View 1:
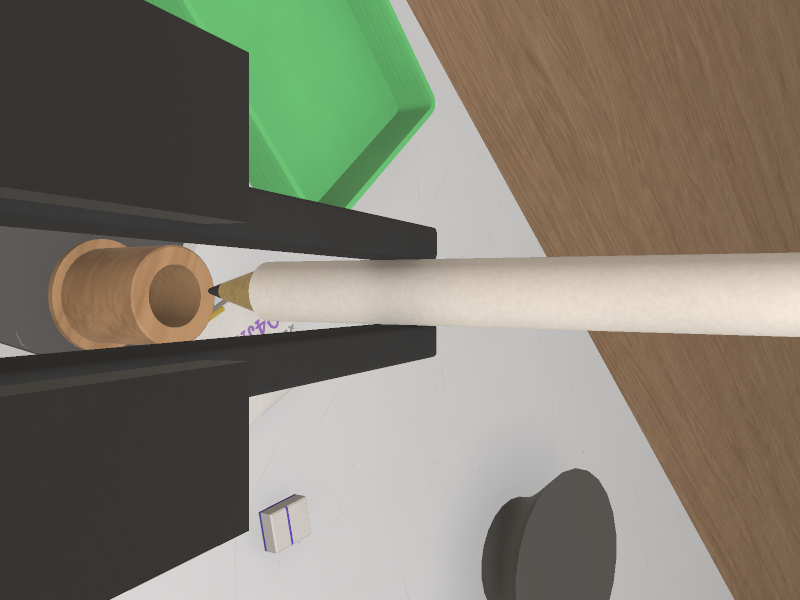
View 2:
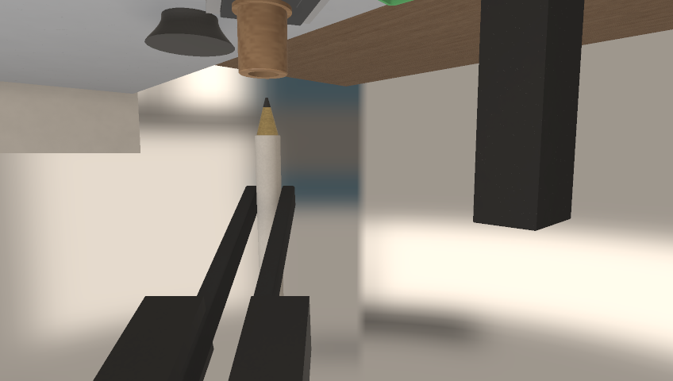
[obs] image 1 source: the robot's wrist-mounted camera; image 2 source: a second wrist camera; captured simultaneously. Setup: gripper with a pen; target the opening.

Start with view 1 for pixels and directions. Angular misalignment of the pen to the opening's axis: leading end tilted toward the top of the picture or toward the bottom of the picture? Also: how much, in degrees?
Up, 0.2°
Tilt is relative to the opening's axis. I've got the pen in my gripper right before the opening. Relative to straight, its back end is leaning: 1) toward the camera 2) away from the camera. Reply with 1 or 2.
2
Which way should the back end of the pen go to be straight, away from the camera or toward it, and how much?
Toward the camera, 4.6 degrees.
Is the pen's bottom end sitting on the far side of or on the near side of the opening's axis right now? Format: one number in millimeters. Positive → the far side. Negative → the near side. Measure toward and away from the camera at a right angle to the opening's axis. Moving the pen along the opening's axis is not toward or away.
+1
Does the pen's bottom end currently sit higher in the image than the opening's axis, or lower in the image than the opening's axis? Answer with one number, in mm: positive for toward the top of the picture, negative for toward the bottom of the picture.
+1
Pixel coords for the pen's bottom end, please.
(210, 290)
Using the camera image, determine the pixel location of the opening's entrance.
(175, 296)
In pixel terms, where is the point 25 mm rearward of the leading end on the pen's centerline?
(309, 291)
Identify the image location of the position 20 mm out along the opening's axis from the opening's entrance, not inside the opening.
(242, 296)
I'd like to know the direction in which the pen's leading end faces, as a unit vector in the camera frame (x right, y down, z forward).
[-0.81, -0.01, 0.58]
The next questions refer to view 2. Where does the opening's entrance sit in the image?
(263, 74)
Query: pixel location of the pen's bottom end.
(266, 97)
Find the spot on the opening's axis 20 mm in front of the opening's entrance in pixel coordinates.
(264, 123)
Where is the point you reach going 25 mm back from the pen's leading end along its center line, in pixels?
(268, 157)
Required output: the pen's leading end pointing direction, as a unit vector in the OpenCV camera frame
[0.00, -0.98, -0.18]
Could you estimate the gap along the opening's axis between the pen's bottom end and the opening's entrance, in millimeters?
9 mm
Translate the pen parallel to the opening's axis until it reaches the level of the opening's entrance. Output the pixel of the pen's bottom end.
(266, 74)
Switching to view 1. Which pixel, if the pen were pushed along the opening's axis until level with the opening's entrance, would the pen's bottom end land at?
(180, 291)
